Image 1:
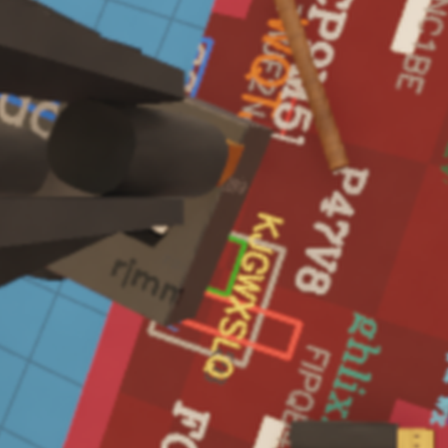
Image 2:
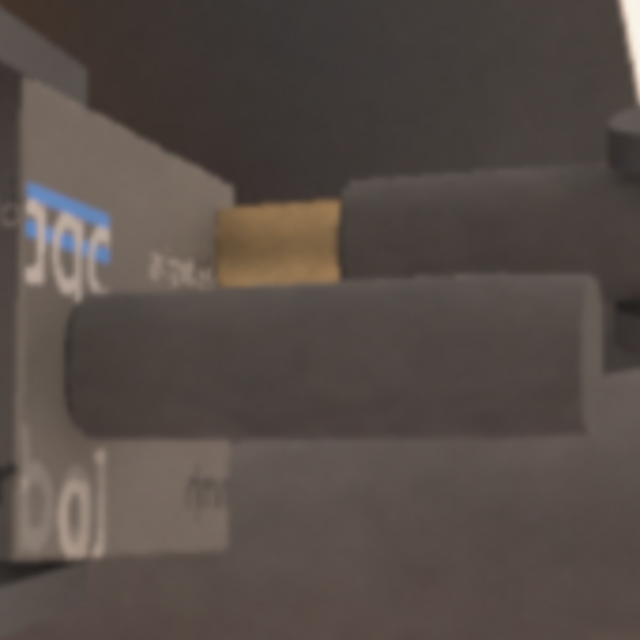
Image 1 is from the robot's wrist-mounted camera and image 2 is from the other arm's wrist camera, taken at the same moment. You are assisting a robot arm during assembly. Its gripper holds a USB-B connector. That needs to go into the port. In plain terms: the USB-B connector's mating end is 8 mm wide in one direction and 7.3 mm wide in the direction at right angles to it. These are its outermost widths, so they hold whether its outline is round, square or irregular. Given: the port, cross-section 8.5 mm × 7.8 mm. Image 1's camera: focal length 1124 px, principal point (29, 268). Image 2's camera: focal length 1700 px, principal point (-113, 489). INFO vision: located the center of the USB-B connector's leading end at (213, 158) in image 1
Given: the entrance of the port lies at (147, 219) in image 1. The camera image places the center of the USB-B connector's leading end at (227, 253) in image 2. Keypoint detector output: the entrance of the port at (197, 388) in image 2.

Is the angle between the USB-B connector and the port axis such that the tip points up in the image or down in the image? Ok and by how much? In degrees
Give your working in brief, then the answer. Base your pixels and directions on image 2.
Tip at (227, 253)
30 mm back along its center line: (560, 235)
If it were straight, that would be at (560, 235)
The difference has a component of 0.0 px down in the image
At about 11.53 px/mm, that's 0.0 / 11.53 = 0.0 mm
Its rear end leans asin(0.0 / 30) = 0° that way
Answer: 0°

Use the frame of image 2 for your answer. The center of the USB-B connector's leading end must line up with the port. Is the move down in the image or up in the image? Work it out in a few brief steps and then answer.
Tip at (227, 253), port at (197, 388)
Gap along the axis ≈ 0.4 mm
Pushed straight in, it lands at (223, 253)
Its miss has a component of 134.0 px up in the image
Scale that way ≈ 10.62 px/mm
Offset = 134.0 / 10.62 = 12.6 mm
Answer: Down

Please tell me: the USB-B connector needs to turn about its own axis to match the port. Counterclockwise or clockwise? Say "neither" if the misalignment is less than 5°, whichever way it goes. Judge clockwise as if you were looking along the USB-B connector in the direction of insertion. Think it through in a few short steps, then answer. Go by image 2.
Across its tip, its midline runs from (227, 291) to (228, 215)
Matched to the port, that would run from (227, 291) to (228, 215)
So it's rolled about 0°
Answer: neither

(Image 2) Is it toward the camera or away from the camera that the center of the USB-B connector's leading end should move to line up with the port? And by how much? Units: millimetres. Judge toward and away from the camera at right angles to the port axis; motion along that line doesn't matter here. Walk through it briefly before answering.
Image 2: tip at (227, 253), port at (197, 388)
Image 1: tip at (213, 158), port at (147, 219)
Let g be the gap along the axis, d the offset away from image 2's camera, and s the offset downward in image 2
s ≈ -12.6 mm
In image 2 it looks 2.9 mm out along the axis: 0.94 g + 0.33 d + 0.01 s = 2.9
In image 1 it looks -11.0 mm out along the axis: 0.35 g - 0.88 d + 0.31 s = -11.0
Solving: g = 0.3 mm, d = 8.2 mm
Answer: Toward, 8.2 mm
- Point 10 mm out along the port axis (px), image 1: (124, 220)
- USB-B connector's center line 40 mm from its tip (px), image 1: (119, 149)
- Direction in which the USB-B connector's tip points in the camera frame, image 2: [-0.87, -0.01, 0.49]
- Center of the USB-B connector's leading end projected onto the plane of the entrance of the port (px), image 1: (214, 158)

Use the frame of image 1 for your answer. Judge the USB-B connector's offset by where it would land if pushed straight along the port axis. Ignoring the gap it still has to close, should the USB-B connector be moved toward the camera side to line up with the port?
No

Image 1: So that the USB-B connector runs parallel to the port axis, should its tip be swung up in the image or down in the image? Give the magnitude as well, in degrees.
0°
